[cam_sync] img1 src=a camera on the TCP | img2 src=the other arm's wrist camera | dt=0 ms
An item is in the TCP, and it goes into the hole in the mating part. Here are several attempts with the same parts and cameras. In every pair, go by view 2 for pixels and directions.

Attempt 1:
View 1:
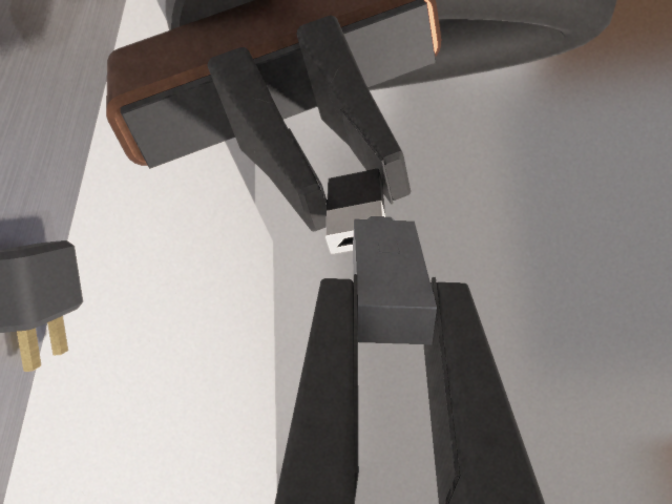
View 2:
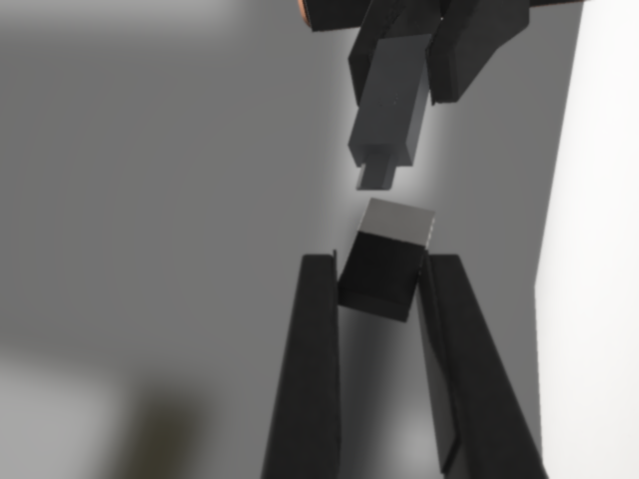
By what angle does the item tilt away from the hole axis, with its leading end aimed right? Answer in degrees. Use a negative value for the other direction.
5

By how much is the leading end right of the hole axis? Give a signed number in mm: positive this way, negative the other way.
-7.2

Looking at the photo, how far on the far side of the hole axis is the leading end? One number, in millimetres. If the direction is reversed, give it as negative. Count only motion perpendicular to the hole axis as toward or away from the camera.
-3.6

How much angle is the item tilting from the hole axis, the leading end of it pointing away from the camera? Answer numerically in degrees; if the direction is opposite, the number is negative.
11

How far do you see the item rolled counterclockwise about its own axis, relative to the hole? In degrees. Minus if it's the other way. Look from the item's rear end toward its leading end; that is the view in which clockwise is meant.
-16

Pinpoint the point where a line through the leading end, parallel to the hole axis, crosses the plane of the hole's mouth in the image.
[371, 189]

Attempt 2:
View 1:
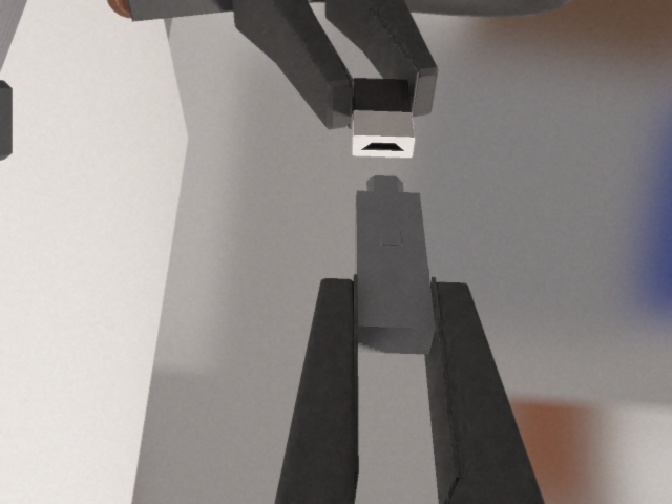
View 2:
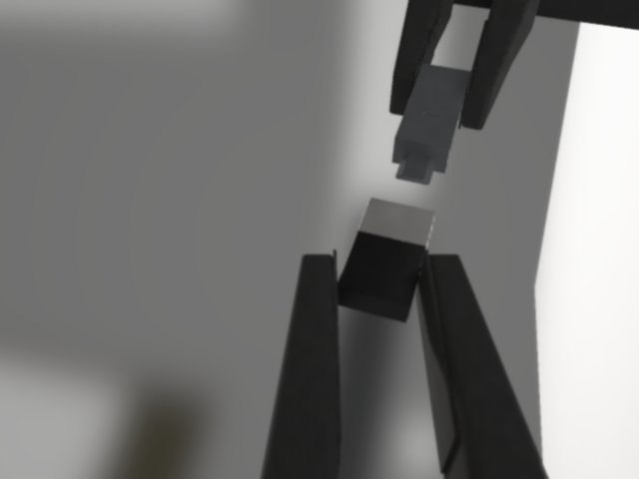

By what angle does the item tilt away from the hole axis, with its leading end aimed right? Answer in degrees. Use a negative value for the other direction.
0

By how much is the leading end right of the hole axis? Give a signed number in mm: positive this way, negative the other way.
0.0

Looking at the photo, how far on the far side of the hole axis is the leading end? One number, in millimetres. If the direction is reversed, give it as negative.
0.0

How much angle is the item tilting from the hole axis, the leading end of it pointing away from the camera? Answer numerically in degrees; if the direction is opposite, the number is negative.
0

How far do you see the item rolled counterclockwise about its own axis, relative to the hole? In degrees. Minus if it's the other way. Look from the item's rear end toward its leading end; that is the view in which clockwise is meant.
0

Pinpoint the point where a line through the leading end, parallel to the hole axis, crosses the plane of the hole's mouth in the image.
[401, 213]
